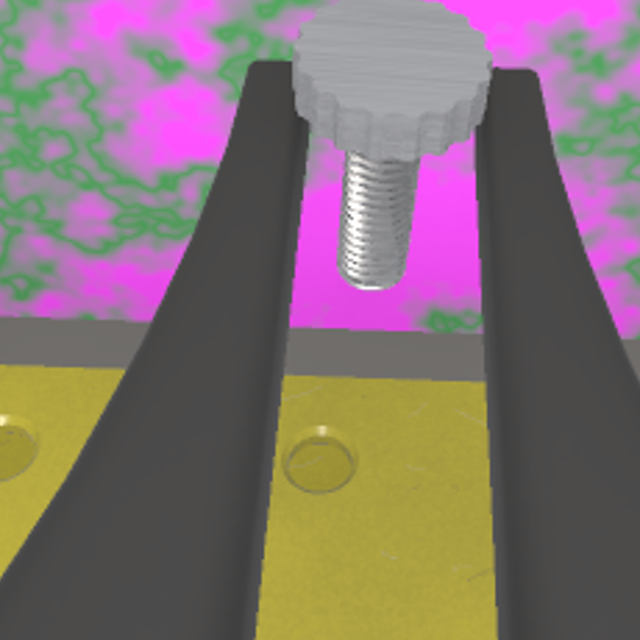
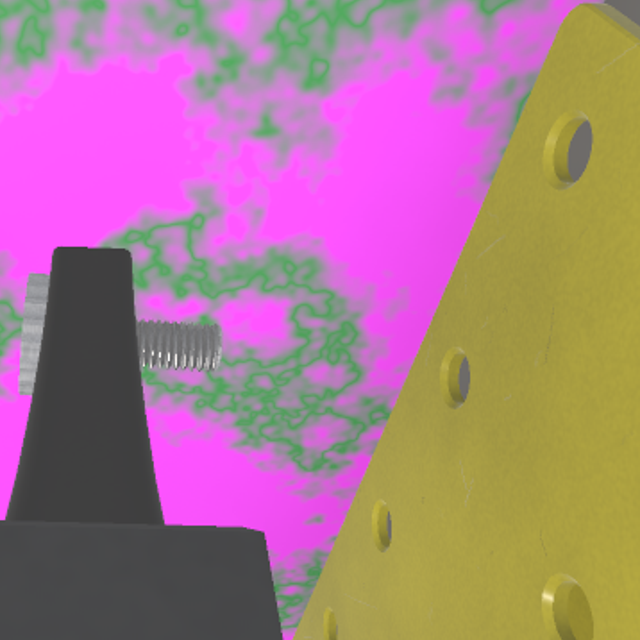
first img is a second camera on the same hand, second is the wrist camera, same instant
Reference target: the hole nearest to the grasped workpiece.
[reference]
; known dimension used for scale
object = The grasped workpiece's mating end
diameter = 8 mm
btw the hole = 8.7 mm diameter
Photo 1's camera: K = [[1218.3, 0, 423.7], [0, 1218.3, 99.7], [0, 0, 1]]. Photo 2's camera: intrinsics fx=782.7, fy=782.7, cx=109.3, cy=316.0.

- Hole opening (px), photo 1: (320, 459)
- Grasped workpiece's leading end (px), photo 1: (371, 266)
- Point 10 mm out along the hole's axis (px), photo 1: (320, 415)
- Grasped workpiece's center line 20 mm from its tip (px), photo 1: (385, 133)
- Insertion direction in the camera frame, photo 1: [-0.06, 0.76, 0.65]
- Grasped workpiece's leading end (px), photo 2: (217, 348)
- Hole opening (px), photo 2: (454, 377)
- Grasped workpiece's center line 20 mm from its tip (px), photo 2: (92, 338)
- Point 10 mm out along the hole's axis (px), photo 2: (395, 375)
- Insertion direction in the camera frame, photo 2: [1.00, 0.05, 0.04]
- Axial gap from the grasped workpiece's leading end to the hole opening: 41.1 mm
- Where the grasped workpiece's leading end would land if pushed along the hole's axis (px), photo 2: (470, 360)
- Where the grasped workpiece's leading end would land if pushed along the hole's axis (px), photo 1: (361, 471)
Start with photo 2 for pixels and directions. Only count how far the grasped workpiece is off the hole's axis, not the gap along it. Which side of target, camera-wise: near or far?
Near.
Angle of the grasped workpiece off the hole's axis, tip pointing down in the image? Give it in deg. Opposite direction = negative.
+2
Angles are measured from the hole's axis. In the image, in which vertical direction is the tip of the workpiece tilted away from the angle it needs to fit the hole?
Down
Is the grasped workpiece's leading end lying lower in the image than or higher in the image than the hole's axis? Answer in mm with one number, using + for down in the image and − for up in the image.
-3.0
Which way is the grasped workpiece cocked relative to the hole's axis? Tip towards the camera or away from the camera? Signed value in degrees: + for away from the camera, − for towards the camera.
+1
